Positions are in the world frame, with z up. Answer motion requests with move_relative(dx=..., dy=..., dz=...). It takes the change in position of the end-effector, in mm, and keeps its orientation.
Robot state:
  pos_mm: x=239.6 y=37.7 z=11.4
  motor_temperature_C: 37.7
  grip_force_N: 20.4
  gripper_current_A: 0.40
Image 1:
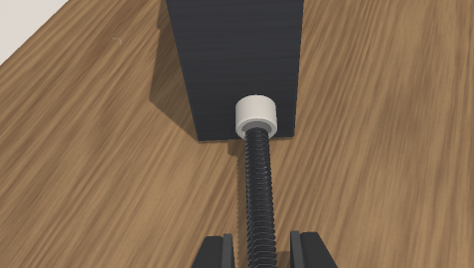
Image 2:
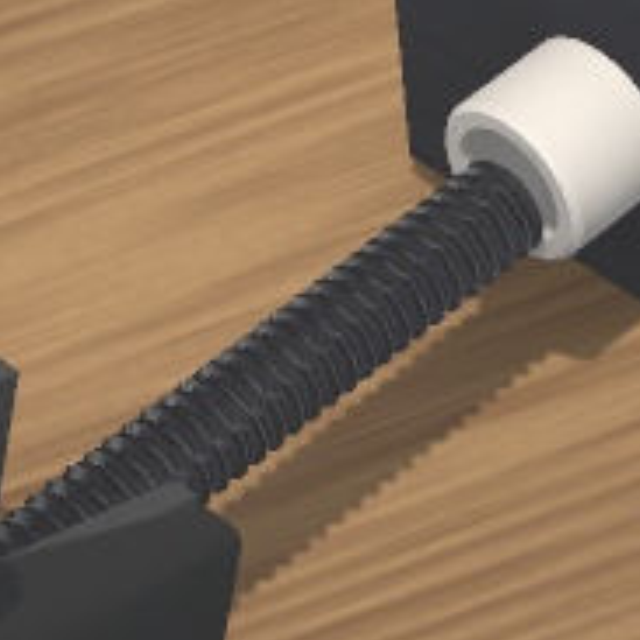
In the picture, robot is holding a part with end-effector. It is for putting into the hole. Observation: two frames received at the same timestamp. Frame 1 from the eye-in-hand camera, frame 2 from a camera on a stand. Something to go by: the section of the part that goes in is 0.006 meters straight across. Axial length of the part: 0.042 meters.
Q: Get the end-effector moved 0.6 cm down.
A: move_relative(dx=0.0, dy=0.0, dz=-6.0)
